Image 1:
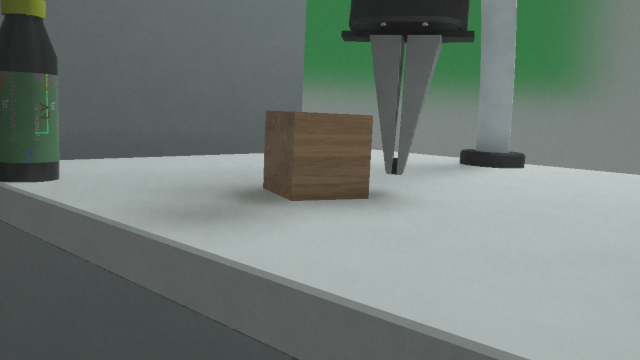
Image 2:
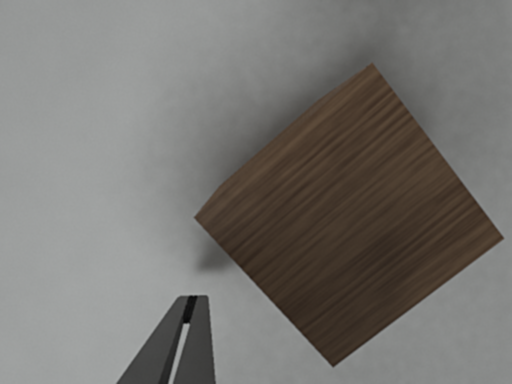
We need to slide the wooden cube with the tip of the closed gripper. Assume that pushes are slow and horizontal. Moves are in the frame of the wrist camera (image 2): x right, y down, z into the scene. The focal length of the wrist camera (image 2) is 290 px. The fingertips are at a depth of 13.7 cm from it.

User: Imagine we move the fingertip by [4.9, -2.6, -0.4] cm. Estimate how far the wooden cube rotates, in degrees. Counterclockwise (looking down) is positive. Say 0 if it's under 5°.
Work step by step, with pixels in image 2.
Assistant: The push goes from [193, 298] to [298, 244].
In image 2, it goes mostly right.
The center of mass is at [324, 205]. Projected to the push's height, it's at [314, 197].
The push's line passes below the center of mass.
Pushing right, below the center of mass, turns it counterclockwise.
Answer: 22
